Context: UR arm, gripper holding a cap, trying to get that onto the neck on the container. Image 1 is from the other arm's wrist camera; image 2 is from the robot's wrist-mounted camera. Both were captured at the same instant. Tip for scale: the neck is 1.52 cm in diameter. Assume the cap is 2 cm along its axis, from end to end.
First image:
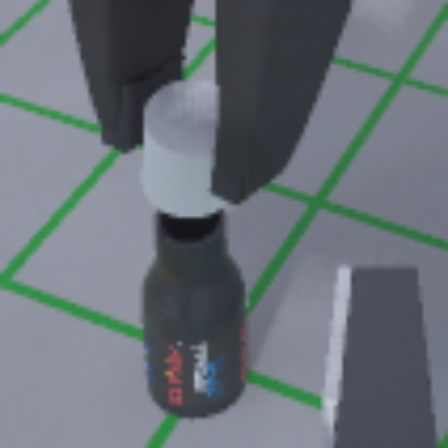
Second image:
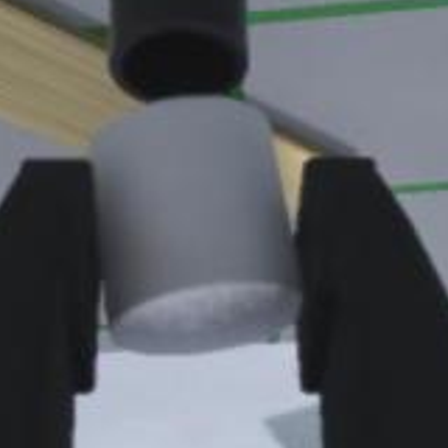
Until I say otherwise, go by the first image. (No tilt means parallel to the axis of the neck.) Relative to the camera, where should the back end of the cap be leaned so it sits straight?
Away from the camera
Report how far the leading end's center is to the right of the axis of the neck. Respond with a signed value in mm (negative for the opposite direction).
0.4
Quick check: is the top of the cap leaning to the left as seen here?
No.
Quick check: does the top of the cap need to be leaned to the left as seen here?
Yes.
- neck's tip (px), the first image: [190, 219]
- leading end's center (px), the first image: [190, 180]
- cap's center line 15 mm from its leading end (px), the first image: [192, 132]
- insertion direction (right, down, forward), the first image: [-0.04, 0.83, 0.55]
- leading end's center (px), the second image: [177, 144]
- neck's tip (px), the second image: [178, 69]
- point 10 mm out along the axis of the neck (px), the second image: [178, 147]
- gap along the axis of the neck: 10.1 mm
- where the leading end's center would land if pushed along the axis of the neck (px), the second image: [177, 64]
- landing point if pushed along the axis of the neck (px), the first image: [191, 216]
